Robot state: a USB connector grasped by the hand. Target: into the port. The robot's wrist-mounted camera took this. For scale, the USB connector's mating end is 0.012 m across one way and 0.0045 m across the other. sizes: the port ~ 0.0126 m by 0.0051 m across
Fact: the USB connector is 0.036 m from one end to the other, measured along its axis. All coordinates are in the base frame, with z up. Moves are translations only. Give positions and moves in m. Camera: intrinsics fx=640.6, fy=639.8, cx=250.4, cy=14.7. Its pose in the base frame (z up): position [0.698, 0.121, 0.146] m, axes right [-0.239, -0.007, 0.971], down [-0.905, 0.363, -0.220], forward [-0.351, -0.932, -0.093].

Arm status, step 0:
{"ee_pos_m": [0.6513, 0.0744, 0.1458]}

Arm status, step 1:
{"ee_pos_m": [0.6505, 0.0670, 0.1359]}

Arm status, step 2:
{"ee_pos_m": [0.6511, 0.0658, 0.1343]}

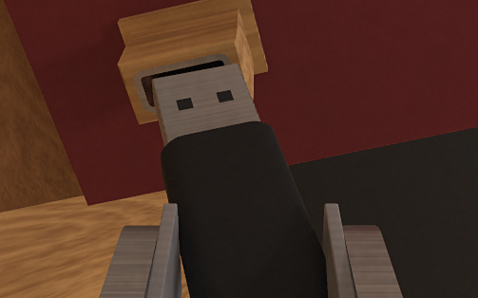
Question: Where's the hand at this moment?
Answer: [0.6511, 0.0658, 0.1343]
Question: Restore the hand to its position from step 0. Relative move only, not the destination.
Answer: [0.0002, 0.0086, 0.0115]
